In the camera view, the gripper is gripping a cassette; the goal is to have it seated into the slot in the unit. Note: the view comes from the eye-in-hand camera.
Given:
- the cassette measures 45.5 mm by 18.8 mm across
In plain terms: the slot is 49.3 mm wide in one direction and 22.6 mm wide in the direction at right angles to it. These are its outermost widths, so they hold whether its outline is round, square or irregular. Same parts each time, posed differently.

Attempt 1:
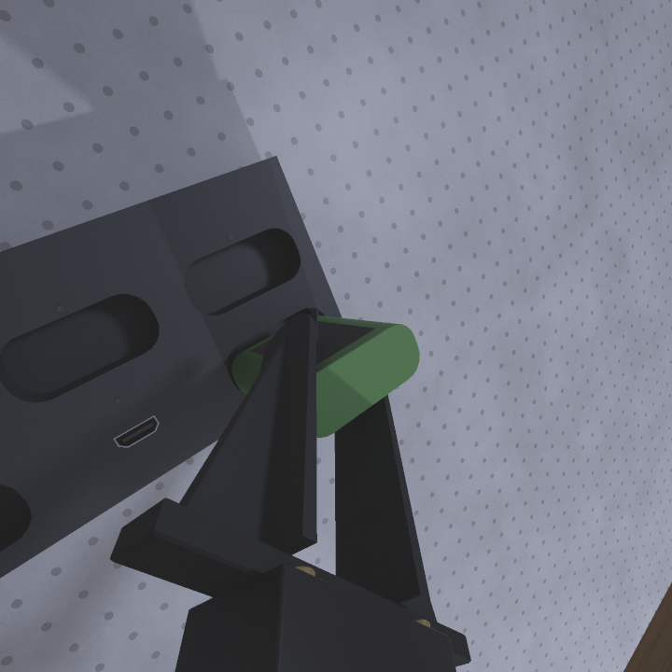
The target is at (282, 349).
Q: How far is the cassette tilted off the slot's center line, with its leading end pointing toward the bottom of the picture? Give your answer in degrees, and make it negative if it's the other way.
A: 0

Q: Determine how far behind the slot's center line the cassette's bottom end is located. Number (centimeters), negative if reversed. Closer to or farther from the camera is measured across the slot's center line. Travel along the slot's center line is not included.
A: -0.10

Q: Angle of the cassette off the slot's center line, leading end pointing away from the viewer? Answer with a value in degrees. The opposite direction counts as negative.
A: 0

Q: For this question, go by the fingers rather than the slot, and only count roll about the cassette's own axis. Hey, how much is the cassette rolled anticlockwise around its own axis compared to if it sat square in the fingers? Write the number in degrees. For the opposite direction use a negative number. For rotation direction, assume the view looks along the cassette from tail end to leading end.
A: -27

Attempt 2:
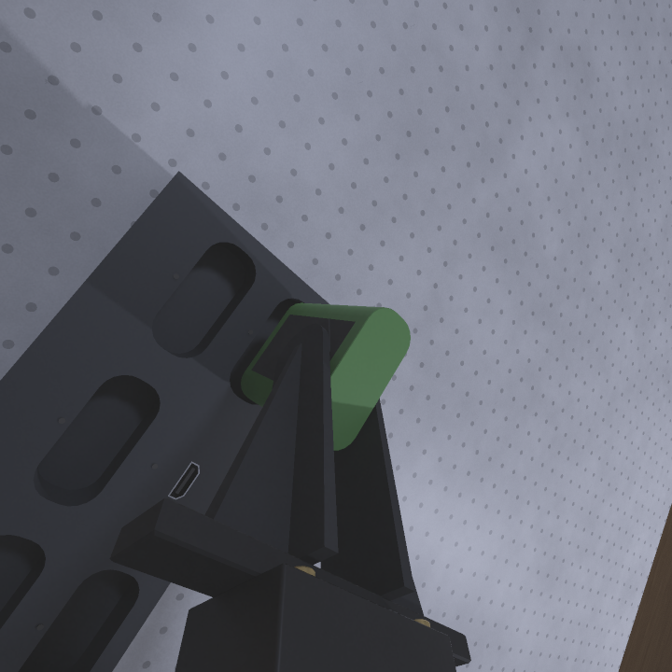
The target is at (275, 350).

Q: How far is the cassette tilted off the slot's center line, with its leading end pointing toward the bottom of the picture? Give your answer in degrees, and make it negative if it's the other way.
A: 0

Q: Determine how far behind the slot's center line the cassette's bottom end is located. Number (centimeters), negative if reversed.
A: 0.00

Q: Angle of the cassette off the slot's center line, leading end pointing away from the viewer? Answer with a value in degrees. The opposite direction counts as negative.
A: 0

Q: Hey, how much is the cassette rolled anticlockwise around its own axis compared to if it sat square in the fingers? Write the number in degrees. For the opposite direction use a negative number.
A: 0

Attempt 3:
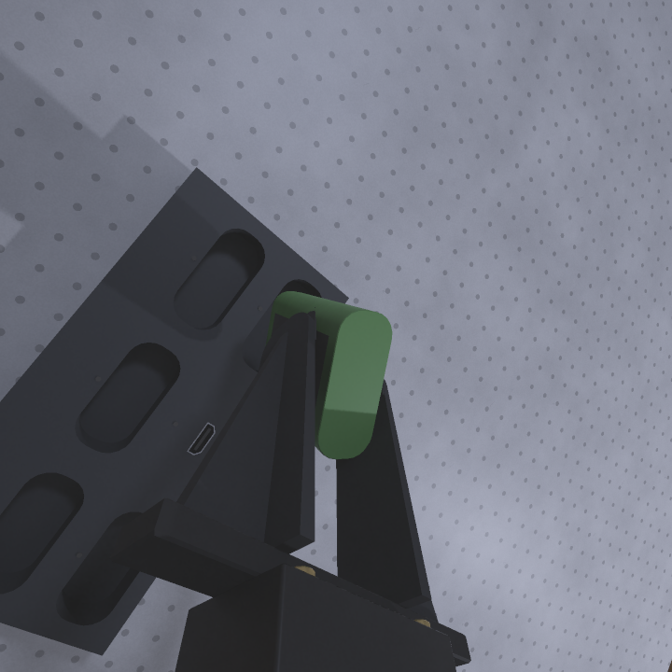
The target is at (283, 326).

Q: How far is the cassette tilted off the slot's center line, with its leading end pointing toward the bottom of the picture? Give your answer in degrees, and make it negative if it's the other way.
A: -6

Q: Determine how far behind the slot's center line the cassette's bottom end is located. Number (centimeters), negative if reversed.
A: -0.47

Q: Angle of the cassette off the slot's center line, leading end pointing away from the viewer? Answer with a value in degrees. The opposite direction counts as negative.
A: -4

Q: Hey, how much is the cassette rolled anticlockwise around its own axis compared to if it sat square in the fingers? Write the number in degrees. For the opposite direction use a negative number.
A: +29

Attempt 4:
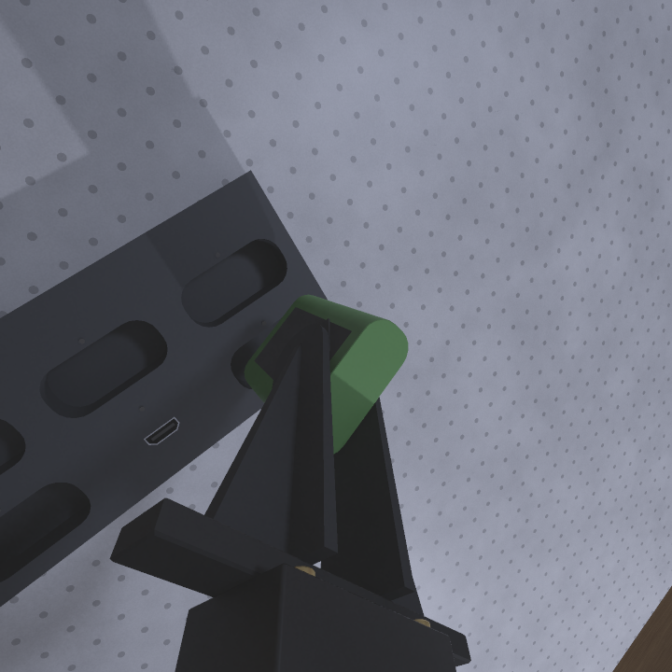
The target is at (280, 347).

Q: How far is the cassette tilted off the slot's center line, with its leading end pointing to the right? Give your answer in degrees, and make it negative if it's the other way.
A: -2

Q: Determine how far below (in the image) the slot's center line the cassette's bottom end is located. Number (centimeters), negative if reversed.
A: -0.62

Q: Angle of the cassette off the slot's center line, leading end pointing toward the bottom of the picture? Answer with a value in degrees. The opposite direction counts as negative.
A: -3

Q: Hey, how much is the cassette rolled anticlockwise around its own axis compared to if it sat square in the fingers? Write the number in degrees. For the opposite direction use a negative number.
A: 0

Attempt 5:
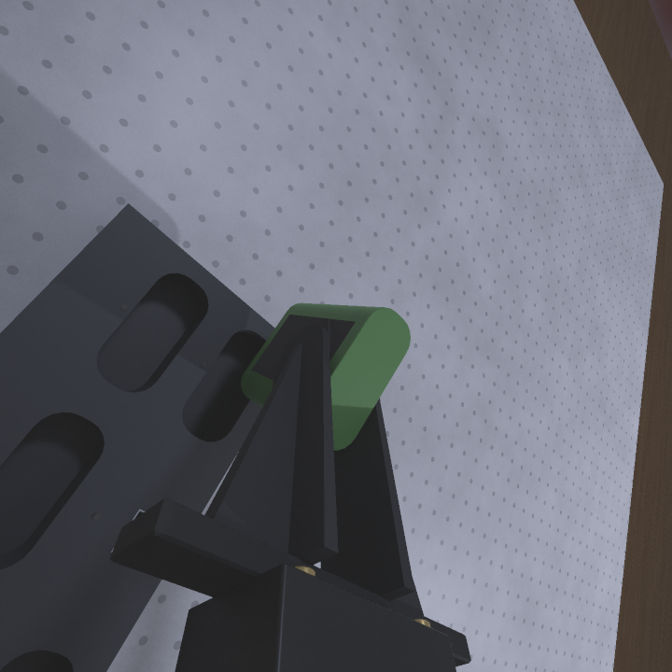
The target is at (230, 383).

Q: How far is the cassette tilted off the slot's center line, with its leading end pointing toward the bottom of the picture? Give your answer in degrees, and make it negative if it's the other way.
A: -10

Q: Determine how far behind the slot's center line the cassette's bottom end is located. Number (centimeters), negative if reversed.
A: +1.66

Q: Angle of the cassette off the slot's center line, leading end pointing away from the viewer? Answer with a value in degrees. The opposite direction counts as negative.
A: +7

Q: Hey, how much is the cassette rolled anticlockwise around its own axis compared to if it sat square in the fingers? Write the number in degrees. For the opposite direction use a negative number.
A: 0

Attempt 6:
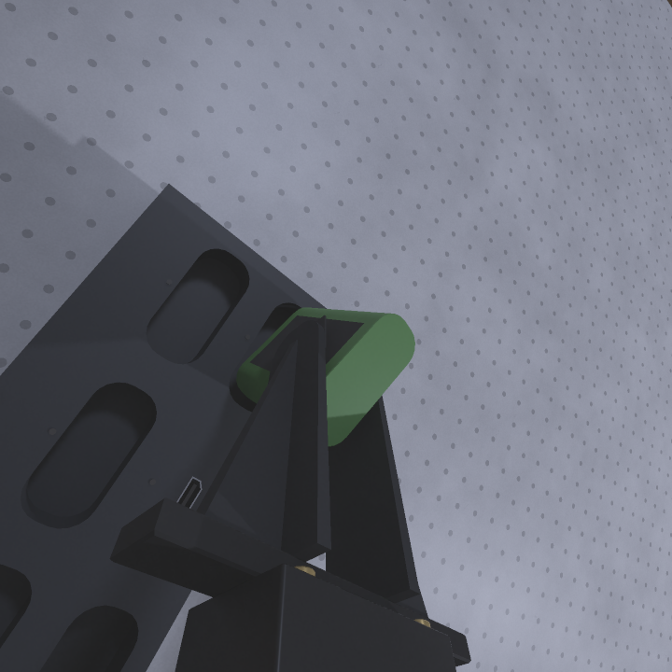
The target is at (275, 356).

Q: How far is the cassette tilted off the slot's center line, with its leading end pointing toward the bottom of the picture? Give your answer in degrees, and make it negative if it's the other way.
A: -11

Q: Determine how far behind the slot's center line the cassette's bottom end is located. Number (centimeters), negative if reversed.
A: +0.24

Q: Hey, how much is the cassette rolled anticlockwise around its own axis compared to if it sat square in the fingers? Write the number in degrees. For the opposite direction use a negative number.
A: -11

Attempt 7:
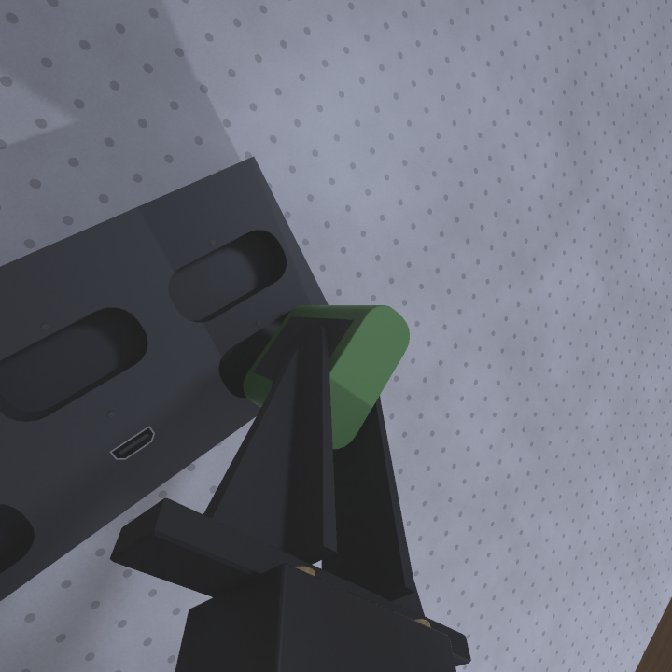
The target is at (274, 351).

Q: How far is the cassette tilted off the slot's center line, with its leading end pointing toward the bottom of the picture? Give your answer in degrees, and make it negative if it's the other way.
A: +1

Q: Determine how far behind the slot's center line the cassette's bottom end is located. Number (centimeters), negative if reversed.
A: +0.29

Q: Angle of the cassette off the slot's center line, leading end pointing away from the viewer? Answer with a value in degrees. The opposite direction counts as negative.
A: +1

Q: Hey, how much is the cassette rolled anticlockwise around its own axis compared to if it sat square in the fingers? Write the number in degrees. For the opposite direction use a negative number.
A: 0

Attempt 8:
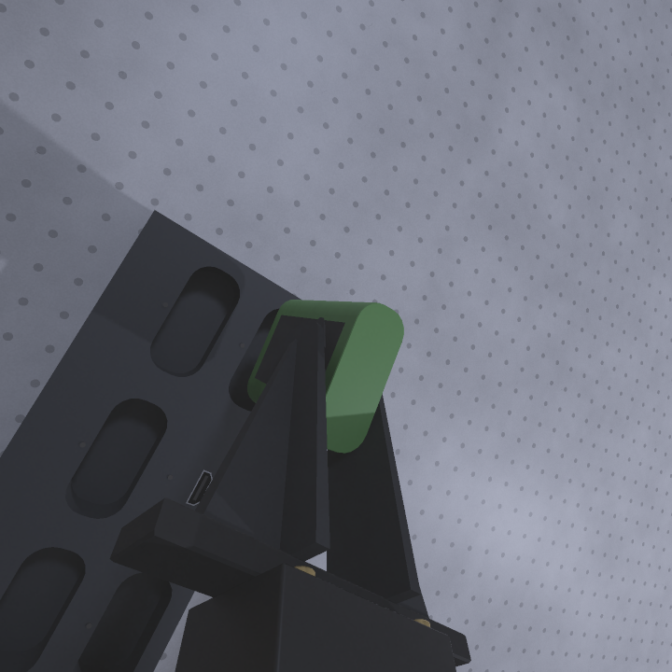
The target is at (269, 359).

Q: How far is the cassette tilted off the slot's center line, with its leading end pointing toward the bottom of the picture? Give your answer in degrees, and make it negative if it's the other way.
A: -1

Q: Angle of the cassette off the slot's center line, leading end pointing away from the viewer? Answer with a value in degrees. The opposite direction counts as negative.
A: -7

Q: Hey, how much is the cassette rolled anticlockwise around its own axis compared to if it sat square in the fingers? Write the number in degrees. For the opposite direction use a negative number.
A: +13
